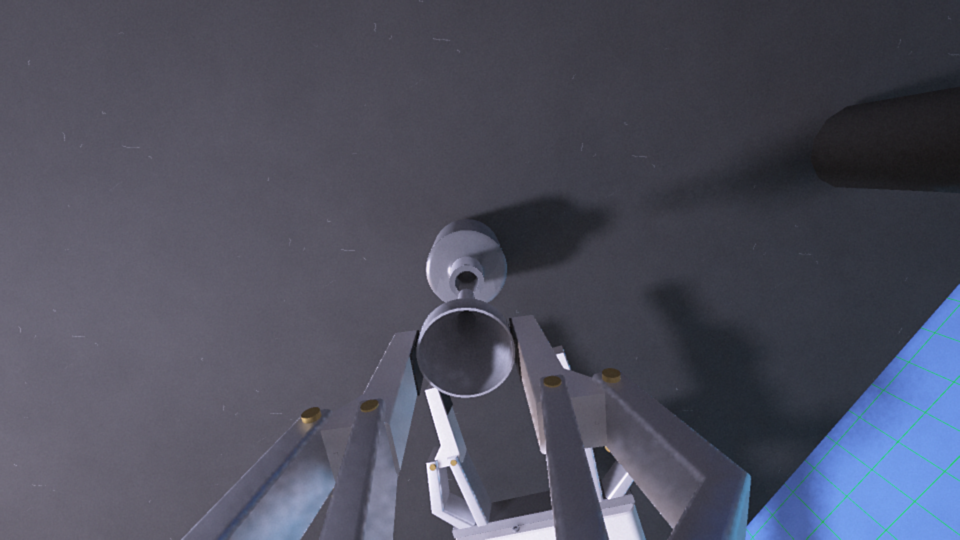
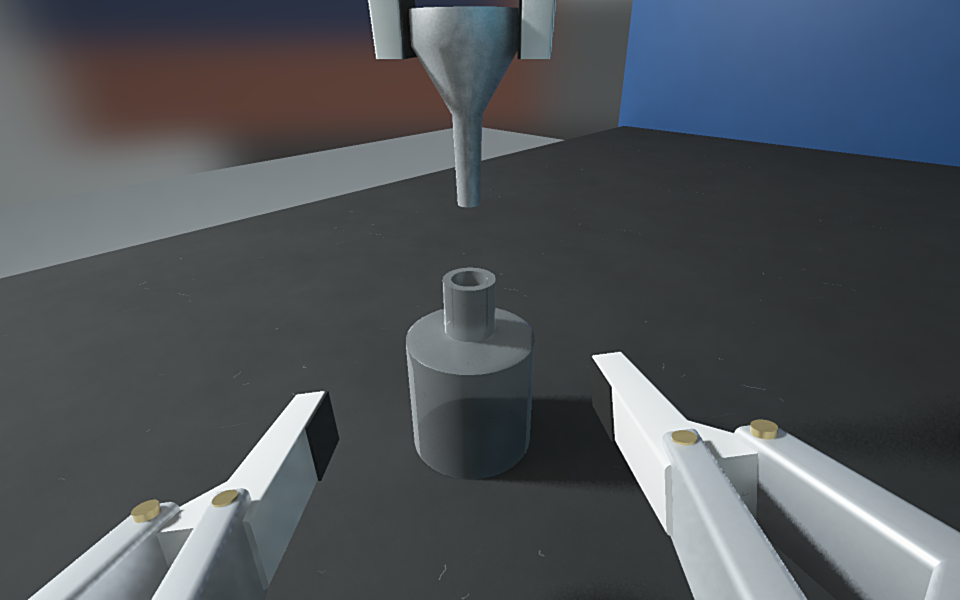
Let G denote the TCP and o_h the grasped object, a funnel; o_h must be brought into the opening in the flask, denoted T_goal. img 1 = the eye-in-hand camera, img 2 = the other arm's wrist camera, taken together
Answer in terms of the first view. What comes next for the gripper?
Move the funnel 1.8 mm farther from the camera. Then guide it straight in.
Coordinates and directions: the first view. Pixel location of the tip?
(466, 296)
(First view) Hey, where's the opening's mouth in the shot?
(466, 282)
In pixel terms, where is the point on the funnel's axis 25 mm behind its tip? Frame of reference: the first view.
(466, 314)
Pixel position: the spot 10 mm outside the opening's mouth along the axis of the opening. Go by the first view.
(466, 287)
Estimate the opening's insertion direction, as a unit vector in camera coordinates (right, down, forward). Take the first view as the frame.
[-0.03, -0.27, 0.96]
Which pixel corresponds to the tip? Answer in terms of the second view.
(469, 204)
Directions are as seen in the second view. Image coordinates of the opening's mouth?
(469, 278)
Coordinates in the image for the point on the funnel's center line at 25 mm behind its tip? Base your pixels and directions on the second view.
(467, 133)
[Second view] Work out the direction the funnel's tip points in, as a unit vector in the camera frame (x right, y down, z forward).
[0.01, 0.88, 0.47]
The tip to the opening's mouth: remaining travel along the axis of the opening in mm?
29.7 mm
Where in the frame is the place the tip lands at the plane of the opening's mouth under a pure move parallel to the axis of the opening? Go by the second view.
(470, 276)
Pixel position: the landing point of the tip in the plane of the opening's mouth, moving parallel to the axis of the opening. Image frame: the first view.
(466, 279)
